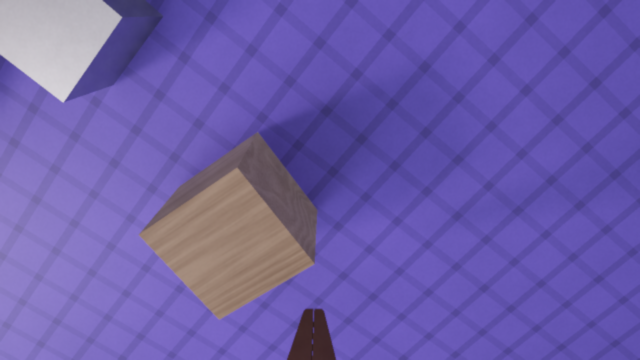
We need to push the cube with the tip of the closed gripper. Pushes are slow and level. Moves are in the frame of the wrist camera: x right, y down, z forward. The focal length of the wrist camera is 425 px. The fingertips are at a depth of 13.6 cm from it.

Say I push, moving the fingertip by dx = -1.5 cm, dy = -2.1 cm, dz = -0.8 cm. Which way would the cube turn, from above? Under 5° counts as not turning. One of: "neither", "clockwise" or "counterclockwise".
counterclockwise

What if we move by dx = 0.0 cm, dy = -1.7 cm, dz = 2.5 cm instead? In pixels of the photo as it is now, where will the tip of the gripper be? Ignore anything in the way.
(314, 247)

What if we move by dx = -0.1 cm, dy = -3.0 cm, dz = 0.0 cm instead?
(309, 221)

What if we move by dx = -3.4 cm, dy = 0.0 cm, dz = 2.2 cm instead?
(223, 294)
